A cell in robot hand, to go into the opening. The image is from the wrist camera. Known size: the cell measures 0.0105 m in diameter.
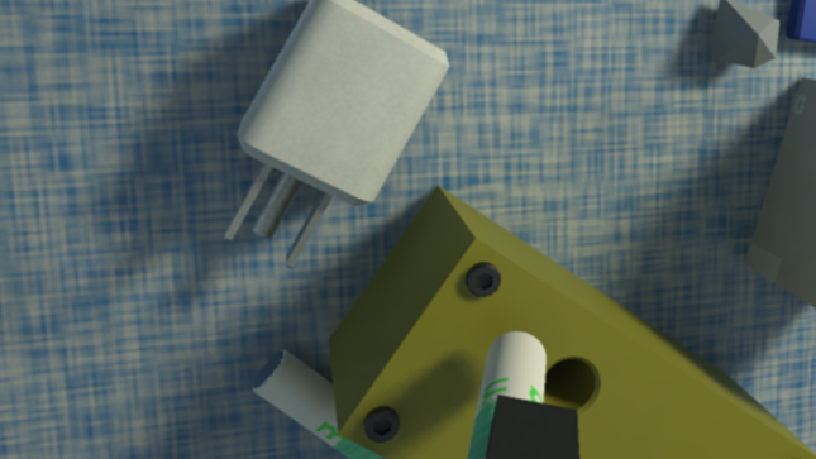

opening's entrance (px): (569, 387)
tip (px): (516, 356)
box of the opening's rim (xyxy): [542, 360, 596, 414]
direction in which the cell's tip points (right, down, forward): [0.00, -0.26, 0.97]
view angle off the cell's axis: 29°
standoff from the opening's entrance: 7.3 mm
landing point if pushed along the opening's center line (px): (507, 341)
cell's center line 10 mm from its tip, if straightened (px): (530, 380)

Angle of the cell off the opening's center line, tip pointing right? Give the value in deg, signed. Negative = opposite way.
17

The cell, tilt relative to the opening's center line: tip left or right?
right

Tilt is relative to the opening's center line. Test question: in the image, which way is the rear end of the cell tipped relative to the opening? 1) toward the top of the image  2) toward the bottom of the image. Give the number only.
2

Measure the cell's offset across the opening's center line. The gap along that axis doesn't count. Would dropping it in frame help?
Yes
